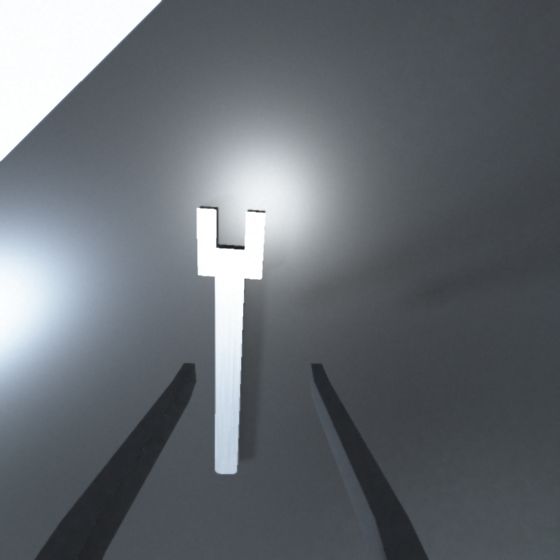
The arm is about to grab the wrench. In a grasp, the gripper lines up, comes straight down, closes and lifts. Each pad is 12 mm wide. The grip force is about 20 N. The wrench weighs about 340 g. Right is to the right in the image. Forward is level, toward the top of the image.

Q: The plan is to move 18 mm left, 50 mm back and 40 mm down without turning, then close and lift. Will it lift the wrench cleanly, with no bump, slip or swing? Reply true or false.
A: true

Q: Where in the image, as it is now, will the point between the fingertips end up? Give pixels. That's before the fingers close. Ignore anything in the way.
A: (234, 395)

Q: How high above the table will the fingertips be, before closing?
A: 8 mm

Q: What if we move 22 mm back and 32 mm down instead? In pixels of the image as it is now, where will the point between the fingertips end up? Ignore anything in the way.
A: (256, 369)

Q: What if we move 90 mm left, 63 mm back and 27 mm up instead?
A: (89, 502)

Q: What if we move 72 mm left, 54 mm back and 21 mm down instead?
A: (151, 420)

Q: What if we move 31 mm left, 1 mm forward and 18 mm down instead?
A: (204, 352)

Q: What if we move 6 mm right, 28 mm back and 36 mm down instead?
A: (266, 373)

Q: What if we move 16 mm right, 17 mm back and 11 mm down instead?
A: (281, 384)

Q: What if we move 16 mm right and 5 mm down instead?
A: (281, 365)

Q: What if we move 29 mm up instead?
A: (249, 411)
